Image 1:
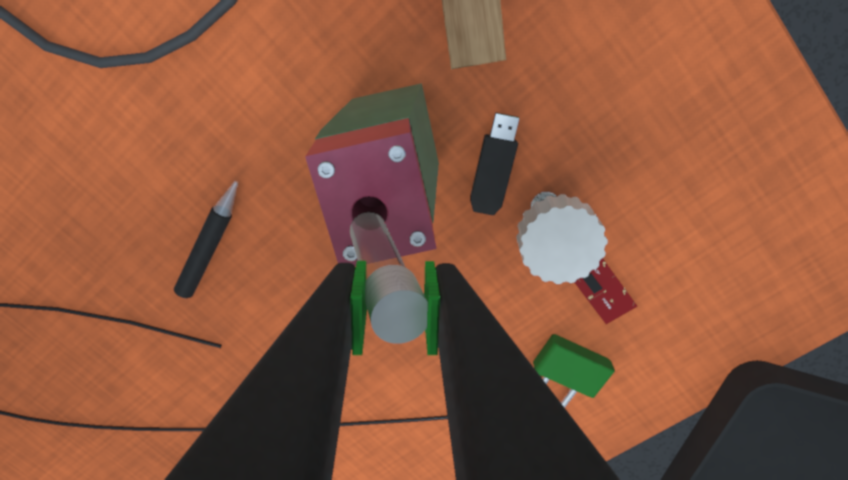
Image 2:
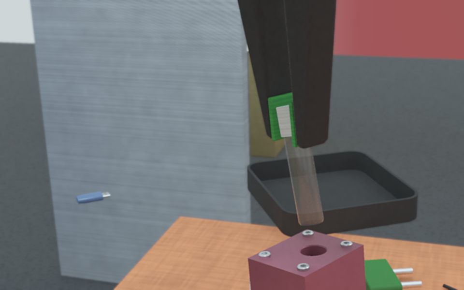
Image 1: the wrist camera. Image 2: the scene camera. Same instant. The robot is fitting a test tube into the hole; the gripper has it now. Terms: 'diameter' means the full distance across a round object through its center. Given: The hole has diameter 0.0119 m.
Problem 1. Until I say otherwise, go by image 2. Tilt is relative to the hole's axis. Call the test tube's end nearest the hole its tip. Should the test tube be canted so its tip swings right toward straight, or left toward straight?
Left

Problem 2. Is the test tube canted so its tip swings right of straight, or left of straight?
Right

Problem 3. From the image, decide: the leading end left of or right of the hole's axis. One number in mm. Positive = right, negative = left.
0.1

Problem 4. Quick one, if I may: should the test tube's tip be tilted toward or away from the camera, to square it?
Away

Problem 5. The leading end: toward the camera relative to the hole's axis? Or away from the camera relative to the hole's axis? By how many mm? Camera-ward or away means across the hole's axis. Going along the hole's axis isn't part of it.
0.1 mm away
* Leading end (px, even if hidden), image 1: (367, 228)
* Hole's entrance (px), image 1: (369, 213)
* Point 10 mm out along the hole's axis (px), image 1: (368, 224)
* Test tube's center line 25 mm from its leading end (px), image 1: (380, 262)
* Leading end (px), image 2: (311, 222)
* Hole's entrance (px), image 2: (313, 250)
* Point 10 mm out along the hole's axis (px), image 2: (311, 229)
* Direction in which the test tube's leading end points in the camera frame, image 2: [0.18, 0.98, 0.09]
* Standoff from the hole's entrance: 13.4 mm
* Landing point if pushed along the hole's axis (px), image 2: (313, 250)
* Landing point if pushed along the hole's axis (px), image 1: (369, 214)
